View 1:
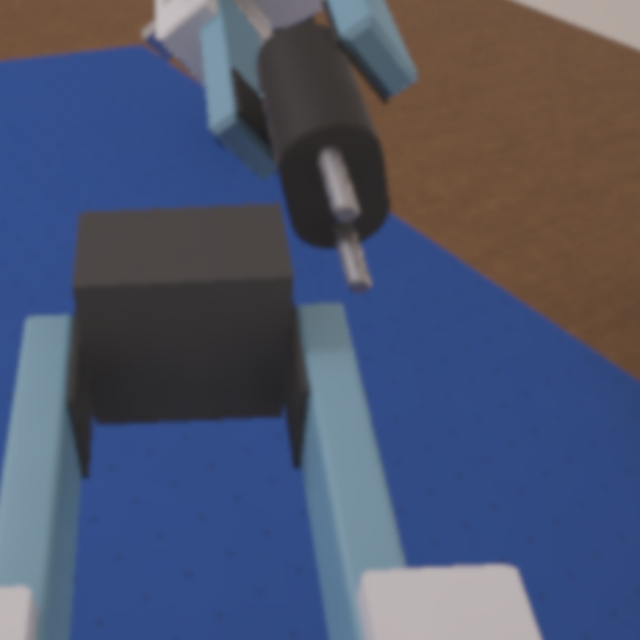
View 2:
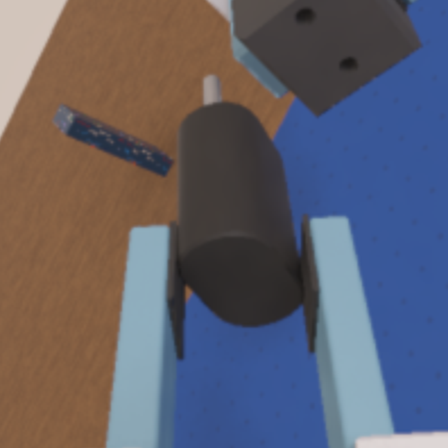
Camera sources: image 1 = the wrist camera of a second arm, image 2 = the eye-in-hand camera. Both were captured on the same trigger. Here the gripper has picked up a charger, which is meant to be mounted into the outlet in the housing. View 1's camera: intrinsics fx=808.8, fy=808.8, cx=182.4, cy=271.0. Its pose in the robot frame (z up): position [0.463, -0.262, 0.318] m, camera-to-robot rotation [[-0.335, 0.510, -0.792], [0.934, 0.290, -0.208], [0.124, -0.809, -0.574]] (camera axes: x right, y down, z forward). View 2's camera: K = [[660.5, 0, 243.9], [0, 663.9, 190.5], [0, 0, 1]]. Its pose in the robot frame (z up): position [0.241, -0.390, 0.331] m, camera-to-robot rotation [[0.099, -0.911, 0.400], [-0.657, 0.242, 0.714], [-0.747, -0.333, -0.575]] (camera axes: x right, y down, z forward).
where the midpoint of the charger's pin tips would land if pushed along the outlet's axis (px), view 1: [354, 254]
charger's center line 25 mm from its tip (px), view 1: [330, 172]

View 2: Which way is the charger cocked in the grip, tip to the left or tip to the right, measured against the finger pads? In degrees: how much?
left, 1.5°

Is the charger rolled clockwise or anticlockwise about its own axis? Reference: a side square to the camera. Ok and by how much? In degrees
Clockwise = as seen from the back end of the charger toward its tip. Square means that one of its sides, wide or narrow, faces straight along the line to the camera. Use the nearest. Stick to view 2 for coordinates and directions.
anticlockwise, 23.5°
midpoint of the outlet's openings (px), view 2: [327, 42]
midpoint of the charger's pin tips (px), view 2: [228, 106]

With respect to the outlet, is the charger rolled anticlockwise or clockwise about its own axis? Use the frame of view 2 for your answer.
clockwise

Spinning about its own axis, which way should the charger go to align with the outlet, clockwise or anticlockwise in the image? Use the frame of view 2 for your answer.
It should go anticlockwise.
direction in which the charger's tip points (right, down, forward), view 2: [-0.07, -0.69, 0.72]

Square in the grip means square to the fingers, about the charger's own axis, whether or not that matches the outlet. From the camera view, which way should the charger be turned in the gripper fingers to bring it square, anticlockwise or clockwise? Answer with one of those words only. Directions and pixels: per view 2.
clockwise

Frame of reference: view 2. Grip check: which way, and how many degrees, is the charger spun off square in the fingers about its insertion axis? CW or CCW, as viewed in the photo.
CCW 24.8°
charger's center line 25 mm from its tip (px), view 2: [233, 169]
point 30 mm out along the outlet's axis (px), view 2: [347, 115]

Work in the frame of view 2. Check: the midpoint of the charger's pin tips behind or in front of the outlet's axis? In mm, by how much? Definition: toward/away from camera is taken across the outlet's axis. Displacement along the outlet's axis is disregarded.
behind, 14 mm

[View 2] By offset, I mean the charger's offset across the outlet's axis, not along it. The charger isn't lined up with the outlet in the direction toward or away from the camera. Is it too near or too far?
Too far

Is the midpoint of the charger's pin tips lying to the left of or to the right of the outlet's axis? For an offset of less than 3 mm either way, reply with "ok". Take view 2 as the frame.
left
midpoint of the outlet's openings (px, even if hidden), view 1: [183, 271]
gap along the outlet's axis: 1 mm
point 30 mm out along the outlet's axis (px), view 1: [179, 174]
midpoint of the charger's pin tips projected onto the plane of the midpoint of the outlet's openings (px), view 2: [228, 105]
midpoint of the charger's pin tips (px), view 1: [354, 252]
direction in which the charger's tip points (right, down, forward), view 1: [0.04, 0.68, -0.73]
